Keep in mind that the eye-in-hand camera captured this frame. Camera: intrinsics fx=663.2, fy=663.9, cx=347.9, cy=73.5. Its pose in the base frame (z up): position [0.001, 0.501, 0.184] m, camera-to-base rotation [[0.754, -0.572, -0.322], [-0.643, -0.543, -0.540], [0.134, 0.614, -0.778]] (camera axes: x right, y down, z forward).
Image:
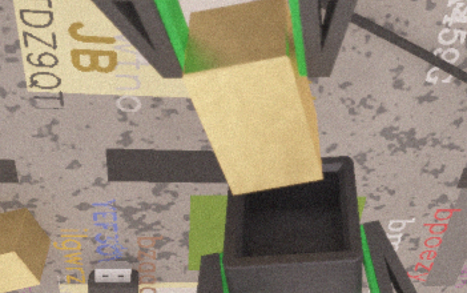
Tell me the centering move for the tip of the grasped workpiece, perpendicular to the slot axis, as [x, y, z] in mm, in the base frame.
[2.0, -1.6, -1.5]
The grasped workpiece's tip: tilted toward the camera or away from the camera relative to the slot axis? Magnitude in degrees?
Away, 0.8°
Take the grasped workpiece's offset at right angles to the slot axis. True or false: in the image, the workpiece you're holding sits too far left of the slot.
True
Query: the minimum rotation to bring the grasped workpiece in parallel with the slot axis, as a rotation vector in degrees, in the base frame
[0, 1, -9]
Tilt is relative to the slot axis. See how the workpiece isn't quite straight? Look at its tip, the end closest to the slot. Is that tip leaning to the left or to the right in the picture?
Right
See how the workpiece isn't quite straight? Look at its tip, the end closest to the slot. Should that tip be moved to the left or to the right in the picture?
Left
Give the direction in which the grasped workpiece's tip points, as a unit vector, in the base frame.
[-0.52, -0.85, -0.06]
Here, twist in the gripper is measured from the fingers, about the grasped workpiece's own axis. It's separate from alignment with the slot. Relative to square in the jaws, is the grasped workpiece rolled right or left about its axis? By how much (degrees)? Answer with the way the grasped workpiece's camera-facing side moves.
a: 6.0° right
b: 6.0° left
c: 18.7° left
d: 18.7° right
a
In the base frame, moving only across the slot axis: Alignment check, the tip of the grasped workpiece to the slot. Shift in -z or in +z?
-z
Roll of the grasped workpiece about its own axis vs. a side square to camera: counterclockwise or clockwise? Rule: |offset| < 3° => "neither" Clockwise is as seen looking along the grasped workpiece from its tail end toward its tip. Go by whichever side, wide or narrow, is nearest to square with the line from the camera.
Clockwise
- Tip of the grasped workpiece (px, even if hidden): [277, 153]
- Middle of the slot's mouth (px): [292, 207]
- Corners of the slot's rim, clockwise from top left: [245, 172], [338, 167], [344, 245], [240, 252]
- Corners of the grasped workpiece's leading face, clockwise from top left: [237, 130], [315, 116], [321, 178], [235, 194]
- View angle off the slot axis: 37.8°
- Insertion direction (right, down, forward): [0.00, 0.75, 0.66]
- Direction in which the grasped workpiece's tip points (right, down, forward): [0.15, 0.72, 0.68]
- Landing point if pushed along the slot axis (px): [283, 212]
